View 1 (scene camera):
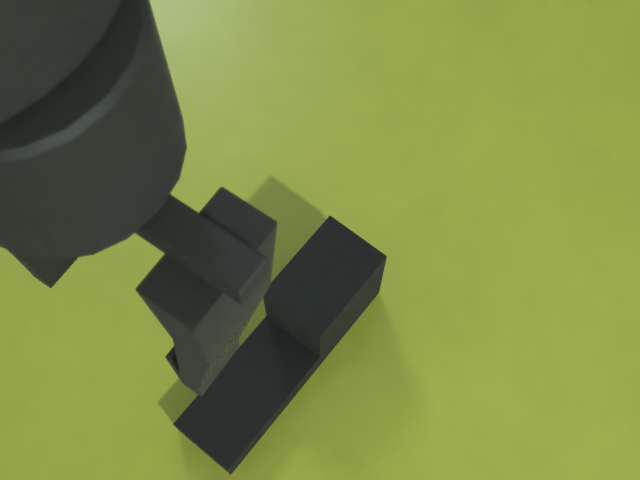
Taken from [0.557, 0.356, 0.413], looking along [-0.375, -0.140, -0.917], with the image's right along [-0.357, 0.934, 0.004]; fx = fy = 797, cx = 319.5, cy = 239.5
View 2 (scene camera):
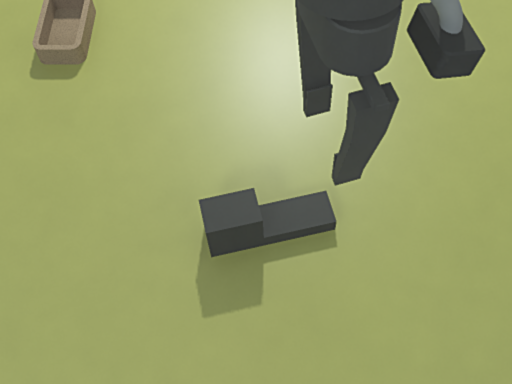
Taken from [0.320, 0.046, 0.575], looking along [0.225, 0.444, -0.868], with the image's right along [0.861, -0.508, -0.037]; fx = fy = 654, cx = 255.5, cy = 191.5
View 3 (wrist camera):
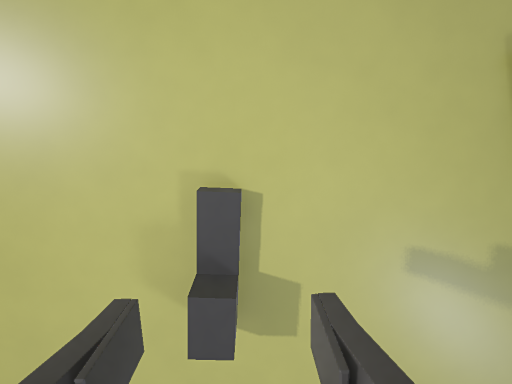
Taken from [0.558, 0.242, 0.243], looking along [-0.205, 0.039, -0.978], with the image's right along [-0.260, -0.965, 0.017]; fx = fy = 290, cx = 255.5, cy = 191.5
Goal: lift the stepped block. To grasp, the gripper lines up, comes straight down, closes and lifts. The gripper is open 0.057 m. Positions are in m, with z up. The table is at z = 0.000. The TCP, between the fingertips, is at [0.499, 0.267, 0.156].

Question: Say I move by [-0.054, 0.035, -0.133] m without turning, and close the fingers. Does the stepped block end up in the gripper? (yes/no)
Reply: yes

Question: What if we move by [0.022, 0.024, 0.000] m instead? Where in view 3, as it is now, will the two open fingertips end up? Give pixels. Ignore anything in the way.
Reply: [48, 285] and [224, 280]

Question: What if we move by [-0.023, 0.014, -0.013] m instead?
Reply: [140, 360] and [282, 355]

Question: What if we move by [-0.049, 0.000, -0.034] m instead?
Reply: [201, 365] and [318, 361]

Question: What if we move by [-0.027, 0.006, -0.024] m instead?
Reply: [169, 345] and [299, 341]
